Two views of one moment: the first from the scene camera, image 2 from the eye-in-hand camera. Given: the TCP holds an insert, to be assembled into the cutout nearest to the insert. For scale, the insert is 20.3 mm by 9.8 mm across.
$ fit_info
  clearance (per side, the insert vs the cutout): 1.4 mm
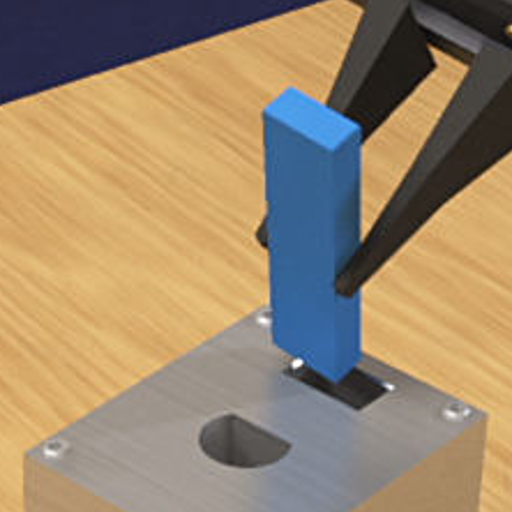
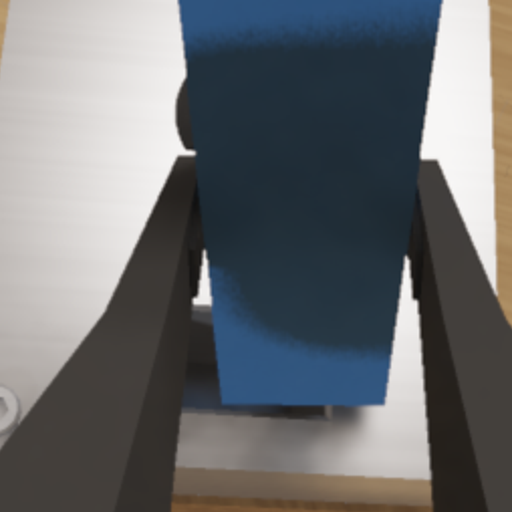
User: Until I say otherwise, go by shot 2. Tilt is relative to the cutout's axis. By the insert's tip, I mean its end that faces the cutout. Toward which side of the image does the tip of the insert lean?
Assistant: Right
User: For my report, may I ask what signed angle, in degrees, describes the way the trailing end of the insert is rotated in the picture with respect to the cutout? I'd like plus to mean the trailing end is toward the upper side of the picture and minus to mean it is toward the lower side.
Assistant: +15°
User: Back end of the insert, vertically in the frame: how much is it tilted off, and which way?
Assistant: 15°, up
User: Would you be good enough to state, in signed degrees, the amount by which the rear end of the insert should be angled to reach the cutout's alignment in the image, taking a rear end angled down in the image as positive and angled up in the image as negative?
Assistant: +15°
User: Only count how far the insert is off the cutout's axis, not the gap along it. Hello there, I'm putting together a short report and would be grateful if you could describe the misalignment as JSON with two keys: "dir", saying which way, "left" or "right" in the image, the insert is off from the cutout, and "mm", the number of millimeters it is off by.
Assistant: {"dir": "right", "mm": 8.0}
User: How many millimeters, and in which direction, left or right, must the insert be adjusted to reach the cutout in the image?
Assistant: 8.0 mm, left
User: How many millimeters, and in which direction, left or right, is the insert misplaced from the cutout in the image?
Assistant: 8.0 mm, right
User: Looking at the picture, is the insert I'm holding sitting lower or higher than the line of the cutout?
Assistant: lower
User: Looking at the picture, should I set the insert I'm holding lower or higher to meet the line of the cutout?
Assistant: higher
